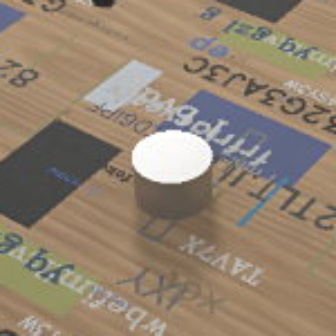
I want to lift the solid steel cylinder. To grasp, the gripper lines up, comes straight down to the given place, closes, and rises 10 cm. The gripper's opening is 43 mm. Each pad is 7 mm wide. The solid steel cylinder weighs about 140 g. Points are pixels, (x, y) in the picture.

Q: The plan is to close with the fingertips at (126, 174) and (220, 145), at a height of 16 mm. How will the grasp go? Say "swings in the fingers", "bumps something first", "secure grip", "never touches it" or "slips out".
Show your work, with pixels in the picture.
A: Way in: clear.
The fingers overlap it by 5 mm from their tips.
Width at the pads: 32 mm
Once gripped, the pads press on it head-on.
Weight: about 140 g
Center of mass: (172, 175), 3 mm horizontally from the middle of where it's gripped
The pads can hold that.
Answer: secure grip
